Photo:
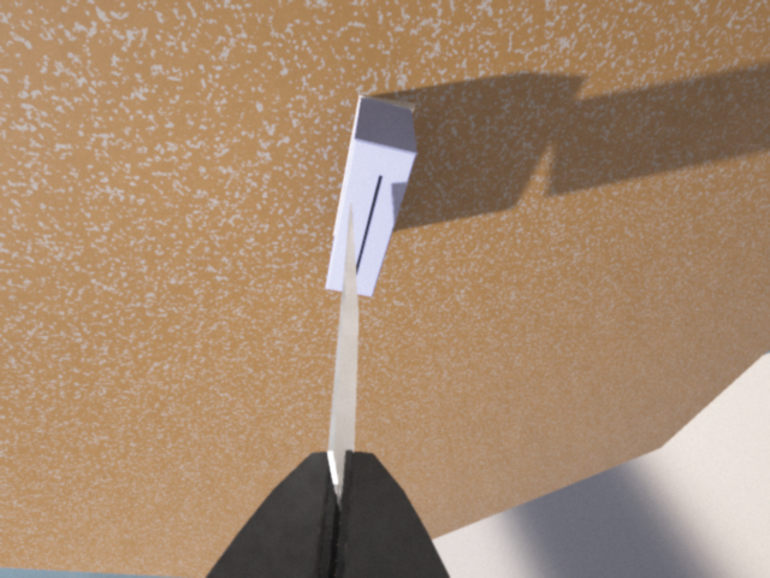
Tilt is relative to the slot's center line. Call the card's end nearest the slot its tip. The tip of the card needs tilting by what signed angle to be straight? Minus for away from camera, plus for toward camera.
+3.1°
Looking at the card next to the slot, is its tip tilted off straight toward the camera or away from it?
Its tip is tilted off away from the camera.
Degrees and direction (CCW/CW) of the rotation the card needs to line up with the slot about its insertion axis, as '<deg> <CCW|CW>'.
13.5 CW
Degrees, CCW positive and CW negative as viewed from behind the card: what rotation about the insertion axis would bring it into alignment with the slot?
-13.5°
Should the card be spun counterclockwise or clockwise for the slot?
Clockwise
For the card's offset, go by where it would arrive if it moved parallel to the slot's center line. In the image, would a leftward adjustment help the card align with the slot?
No
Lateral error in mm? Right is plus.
-3 mm
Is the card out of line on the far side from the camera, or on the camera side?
On the far side from the camera, 4 mm.
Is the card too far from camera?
Yes
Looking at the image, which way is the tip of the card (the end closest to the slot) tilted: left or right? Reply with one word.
left
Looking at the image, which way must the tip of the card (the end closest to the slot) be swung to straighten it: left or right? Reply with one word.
right
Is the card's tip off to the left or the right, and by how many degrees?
The left, 1.6°
